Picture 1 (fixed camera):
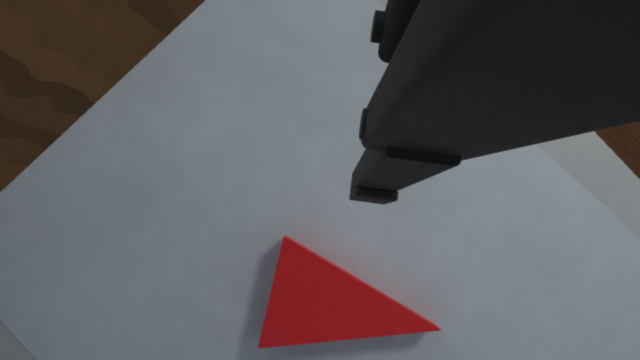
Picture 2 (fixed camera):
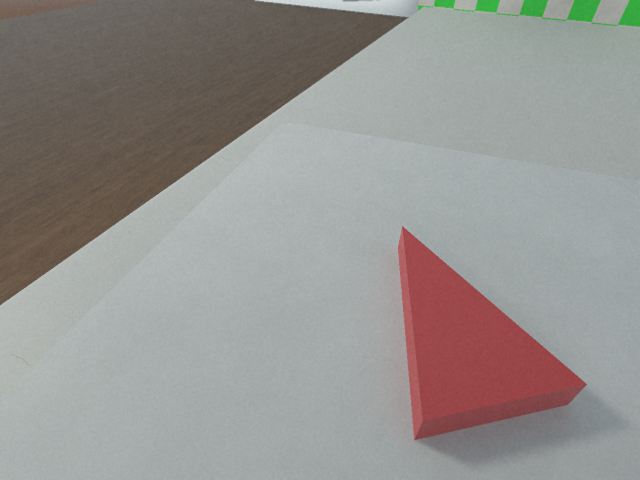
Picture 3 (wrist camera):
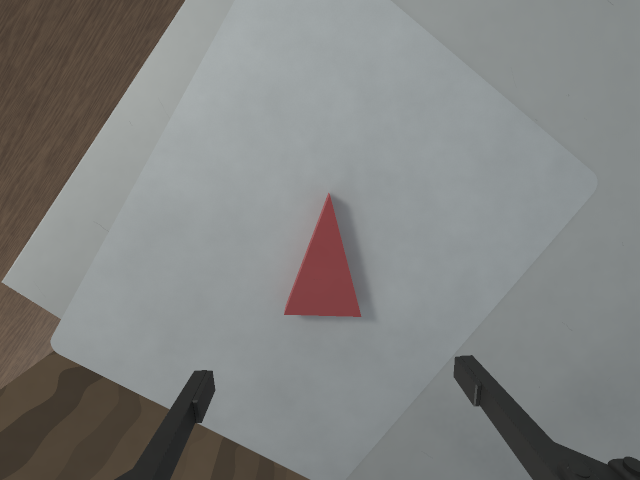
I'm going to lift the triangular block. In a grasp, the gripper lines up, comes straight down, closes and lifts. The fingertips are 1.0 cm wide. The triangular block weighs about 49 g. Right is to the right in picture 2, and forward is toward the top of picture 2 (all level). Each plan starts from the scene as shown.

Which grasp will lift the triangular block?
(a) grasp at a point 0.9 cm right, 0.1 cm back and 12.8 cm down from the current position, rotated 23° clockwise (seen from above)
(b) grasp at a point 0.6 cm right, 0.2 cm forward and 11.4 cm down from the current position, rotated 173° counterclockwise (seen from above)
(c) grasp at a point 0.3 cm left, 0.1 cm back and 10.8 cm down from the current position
(a)
